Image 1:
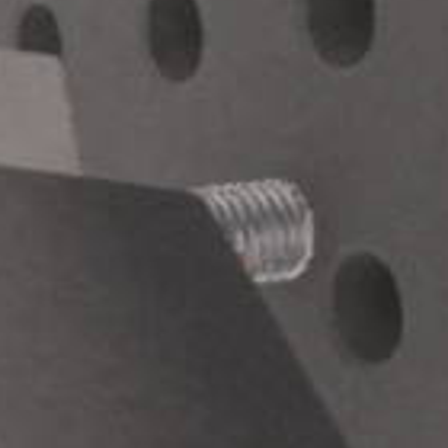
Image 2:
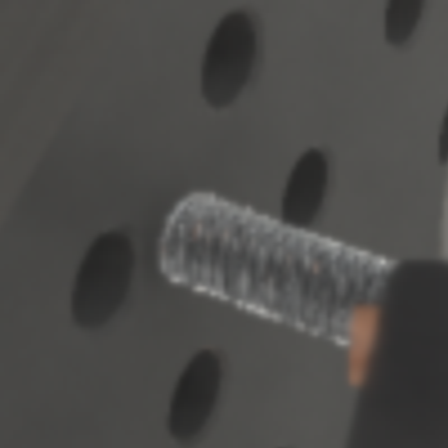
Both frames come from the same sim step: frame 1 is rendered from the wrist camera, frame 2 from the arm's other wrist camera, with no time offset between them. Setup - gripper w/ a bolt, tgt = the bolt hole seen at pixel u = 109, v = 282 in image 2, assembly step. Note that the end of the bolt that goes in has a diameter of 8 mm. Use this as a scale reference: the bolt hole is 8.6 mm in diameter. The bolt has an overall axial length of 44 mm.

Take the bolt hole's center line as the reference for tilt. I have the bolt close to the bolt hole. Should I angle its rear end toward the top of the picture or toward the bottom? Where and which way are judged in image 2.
Top
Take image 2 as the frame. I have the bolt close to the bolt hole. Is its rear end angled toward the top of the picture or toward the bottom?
Bottom
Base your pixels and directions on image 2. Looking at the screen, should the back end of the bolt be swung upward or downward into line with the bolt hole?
upward
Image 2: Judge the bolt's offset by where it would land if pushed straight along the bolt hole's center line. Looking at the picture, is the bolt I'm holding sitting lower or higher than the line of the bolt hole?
higher
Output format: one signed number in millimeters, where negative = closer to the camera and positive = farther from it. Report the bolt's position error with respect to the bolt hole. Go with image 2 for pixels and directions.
8
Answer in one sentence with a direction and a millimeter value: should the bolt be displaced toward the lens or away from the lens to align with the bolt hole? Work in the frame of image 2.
It should be displaced 8 mm toward the lens.
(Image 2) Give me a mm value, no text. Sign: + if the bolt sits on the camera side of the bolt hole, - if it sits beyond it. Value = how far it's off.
-8
